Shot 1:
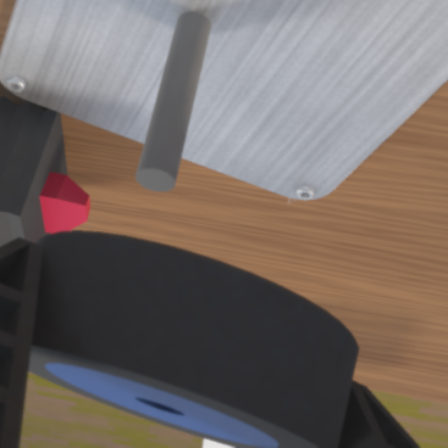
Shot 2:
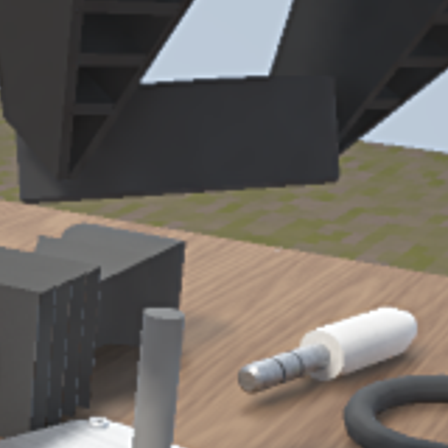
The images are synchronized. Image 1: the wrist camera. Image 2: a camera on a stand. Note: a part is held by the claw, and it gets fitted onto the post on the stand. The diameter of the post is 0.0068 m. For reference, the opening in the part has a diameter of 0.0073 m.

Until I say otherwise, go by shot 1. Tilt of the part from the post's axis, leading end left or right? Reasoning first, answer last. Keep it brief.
Leading end at (193, 298)
10 mm back along its center line: (172, 366)
If it were straight, that would be at (180, 363)
The difference has a component of 7.2 px left
At about 7.18 px/mm, that's 7.2 / 7.18 = 1.0 mm
Its tail end leans asin(1.0 / 10) = 6° that way, so its leading end points right
Answer: Right
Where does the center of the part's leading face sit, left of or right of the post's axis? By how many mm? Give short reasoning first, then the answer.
Leading end at (193, 298), post at (155, 180)
Gap along the axis ≈ 22.1 mm
Pushed straight on, it lands at (217, 175)
Its miss has a component of 59.2 px right
Scale that way ≈ 6.09 px/mm
Offset = 59.2 / 6.09 = 9.7 mm
Answer: 9.7 mm right
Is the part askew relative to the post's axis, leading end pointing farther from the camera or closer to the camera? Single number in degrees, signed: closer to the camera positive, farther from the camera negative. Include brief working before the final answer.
If it were straight, the part would be seen about 64° from end-on
It's seen about 77° from end-on
Its tail end leans 77 - 64 = 13° farther from the camera, so its leading end points closer to the camera
Answer: 13
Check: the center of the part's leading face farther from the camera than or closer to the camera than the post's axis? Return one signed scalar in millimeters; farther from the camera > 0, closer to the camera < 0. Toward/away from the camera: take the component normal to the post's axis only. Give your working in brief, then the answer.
Shot 1: leading end at (193, 298), post at (155, 180)
Shot 2: leading end at (179, 193), post at (164, 313)
Let g be the gap along the axis, d the offset away from shot 1's camera, and s the offset to the right in shot 1
s ≈ 9.7 mm
In shot 1 it looks 15.4 mm out along the axis: 0.84 g + 0.54 d - 0.02 s = 15.4
In shot 2 it looks 0.5 mm across the axis (right is positive): -0.9 d - 0.45 s = 0.5
Solving: g = 22.0 mm, d = -5.4 mm
Answer: -5.4
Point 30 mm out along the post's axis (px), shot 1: (113, 349)
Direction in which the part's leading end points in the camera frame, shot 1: [0.30, -0.85, 0.43]
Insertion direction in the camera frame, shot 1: [0.19, -0.76, 0.62]
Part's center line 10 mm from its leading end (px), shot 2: (175, 128)
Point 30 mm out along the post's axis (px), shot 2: (181, 131)
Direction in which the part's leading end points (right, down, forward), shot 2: [0.07, 1.00, 0.05]
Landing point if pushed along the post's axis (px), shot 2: (166, 332)
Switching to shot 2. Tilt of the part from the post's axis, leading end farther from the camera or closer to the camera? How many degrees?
11 degrees closer
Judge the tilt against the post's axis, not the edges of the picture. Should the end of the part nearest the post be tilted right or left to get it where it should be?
left
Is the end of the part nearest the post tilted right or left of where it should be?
right
